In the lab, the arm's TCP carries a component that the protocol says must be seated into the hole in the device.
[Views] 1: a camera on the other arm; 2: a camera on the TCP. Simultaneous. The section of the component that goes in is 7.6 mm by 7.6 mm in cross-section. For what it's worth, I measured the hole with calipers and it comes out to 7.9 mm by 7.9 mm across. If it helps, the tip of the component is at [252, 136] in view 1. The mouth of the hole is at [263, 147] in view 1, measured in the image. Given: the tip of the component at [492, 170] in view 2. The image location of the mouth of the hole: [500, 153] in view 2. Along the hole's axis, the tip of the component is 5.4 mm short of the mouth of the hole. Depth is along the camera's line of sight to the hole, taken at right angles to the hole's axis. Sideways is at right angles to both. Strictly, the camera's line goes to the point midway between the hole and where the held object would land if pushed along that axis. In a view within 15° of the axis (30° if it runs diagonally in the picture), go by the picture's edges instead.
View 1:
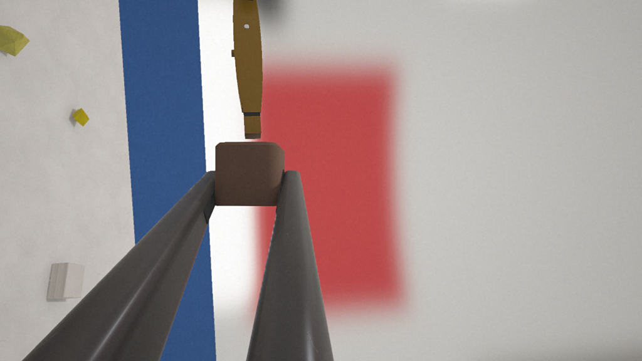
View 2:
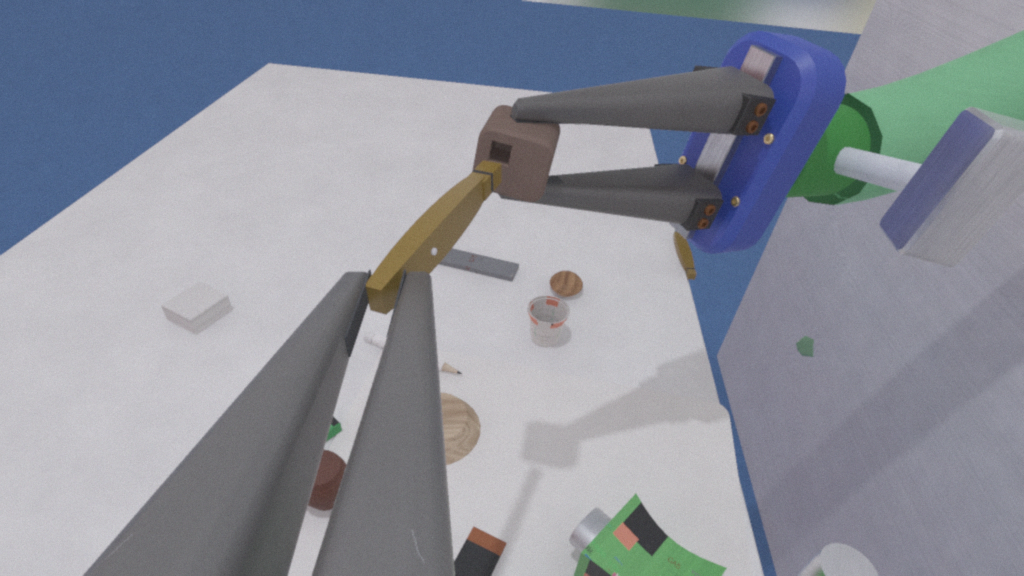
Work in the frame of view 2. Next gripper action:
Tilt the component's back end 10° to the right and 8° toward the viewer, pivoting on its leading end. Roll it 12° clockwise, as seen from its back end. Shift the component 5 mm toward the viewer. Then push it straight in.
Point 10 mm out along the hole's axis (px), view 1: [263, 126]
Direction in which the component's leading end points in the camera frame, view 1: [0.10, 0.97, -0.21]
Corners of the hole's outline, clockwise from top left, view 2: [492, 141], [512, 146], [507, 165], [488, 159]
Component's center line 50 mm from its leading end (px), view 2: [430, 239]
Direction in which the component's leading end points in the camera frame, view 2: [0.37, -0.60, 0.71]
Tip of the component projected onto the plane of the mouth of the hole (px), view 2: [495, 164]
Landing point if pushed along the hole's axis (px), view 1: [252, 147]
